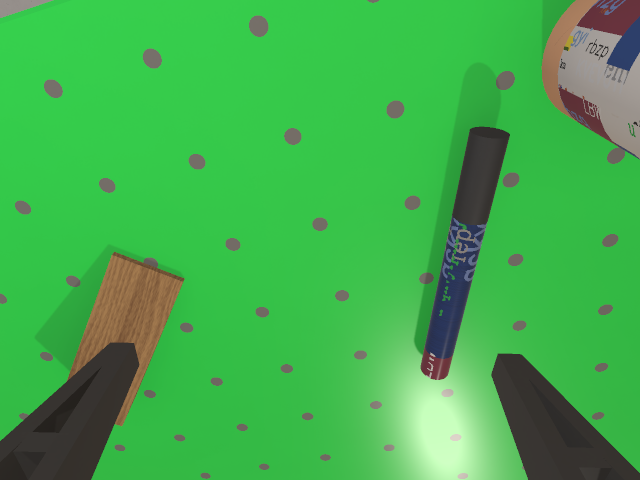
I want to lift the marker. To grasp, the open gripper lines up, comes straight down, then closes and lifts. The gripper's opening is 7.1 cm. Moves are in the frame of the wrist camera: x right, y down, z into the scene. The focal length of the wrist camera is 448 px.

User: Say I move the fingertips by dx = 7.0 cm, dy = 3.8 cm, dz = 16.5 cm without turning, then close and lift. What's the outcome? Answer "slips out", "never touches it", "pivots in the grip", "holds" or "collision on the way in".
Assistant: holds

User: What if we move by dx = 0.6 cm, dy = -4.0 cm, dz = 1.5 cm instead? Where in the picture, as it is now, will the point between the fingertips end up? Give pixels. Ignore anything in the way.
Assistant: (343, 169)

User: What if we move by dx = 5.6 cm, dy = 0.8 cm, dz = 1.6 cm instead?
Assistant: (556, 374)

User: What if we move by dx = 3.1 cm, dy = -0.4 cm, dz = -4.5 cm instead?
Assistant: (625, 433)

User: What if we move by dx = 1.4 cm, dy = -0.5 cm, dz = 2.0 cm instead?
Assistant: (372, 318)
